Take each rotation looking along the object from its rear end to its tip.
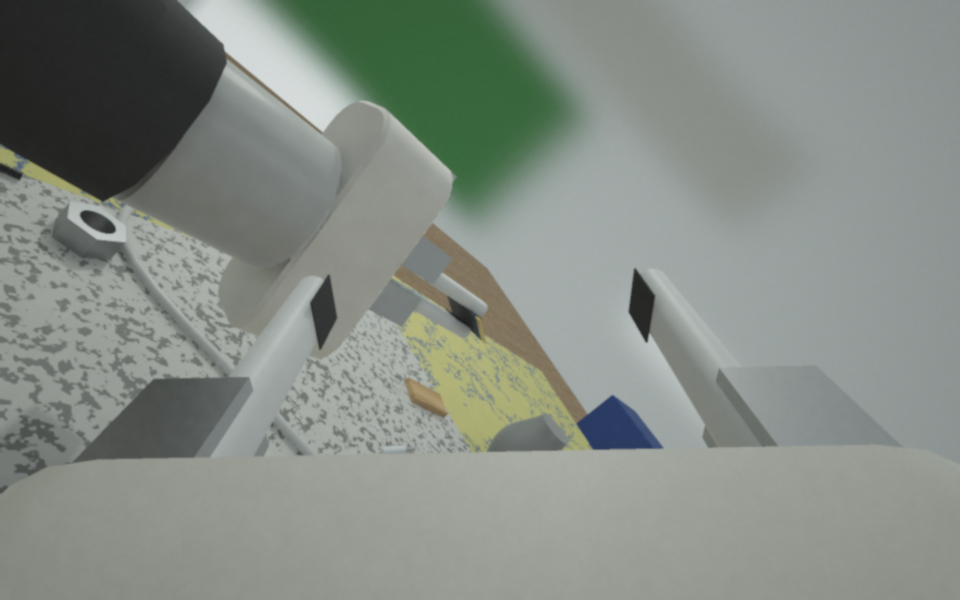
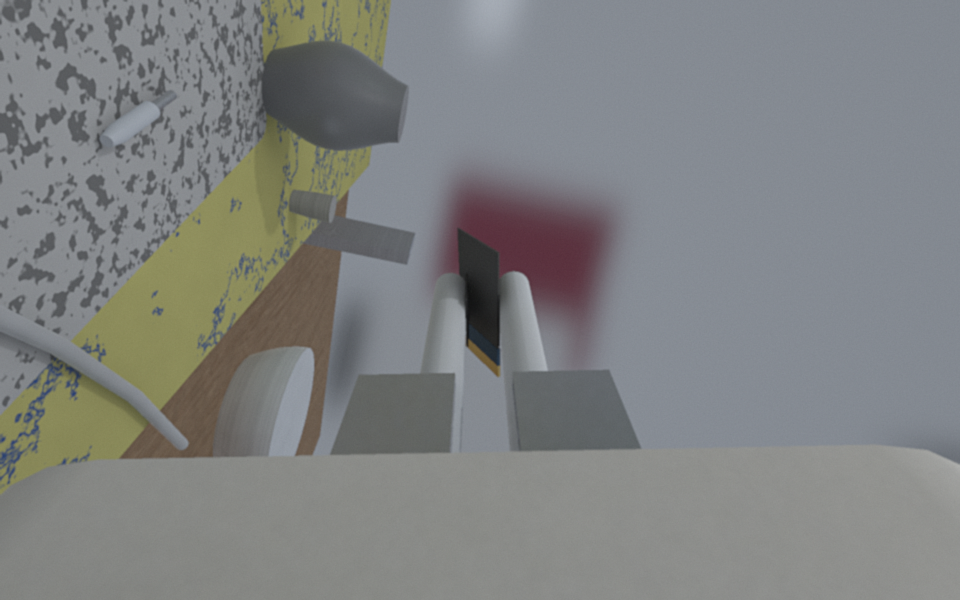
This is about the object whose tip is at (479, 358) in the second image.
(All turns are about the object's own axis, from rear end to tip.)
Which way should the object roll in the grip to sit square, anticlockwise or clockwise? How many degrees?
30.0° clockwise
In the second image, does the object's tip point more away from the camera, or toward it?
Away
